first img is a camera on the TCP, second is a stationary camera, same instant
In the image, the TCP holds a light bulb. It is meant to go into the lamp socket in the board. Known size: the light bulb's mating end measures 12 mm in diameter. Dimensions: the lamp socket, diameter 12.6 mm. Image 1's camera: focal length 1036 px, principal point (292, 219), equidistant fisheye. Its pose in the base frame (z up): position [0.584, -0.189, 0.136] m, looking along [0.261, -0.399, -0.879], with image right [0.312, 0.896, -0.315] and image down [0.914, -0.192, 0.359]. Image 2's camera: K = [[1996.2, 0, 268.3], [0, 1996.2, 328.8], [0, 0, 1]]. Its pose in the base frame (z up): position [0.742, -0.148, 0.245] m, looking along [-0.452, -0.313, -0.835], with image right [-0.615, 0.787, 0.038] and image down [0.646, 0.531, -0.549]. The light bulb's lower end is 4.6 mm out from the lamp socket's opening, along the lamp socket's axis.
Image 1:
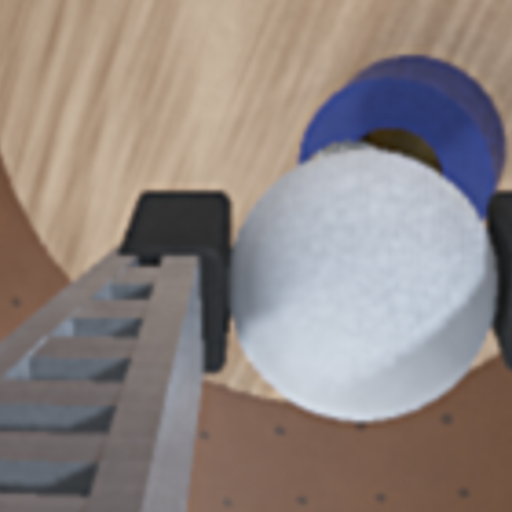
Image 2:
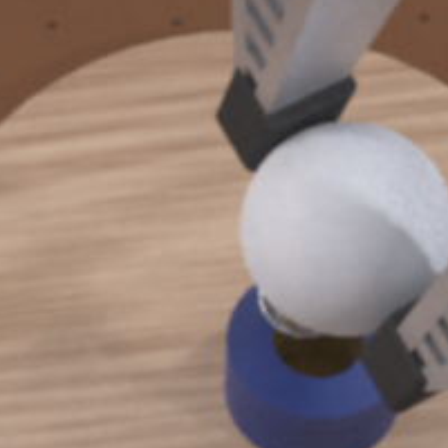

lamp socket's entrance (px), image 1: (393, 175)
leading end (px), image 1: (348, 184)
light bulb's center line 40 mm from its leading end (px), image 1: (371, 350)
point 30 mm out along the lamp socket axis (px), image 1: (324, 273)
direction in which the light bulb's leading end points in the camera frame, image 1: [0.00, -0.39, 0.92]
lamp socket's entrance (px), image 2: (318, 339)
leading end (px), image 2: (300, 297)
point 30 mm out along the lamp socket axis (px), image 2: (332, 207)
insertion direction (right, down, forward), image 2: [-0.04, 0.55, 0.84]
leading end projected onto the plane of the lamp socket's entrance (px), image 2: (298, 316)
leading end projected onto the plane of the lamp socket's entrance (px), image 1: (358, 173)
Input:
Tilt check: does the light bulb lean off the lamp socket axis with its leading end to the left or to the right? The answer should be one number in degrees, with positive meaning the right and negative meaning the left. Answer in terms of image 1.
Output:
-18
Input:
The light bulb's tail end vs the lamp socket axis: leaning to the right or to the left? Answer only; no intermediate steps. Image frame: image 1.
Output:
right
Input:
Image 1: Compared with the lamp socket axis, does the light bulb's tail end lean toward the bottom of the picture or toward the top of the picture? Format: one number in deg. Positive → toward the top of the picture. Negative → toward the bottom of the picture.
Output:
-1
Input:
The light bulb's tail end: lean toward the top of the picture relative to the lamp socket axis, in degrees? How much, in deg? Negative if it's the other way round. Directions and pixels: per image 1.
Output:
-1
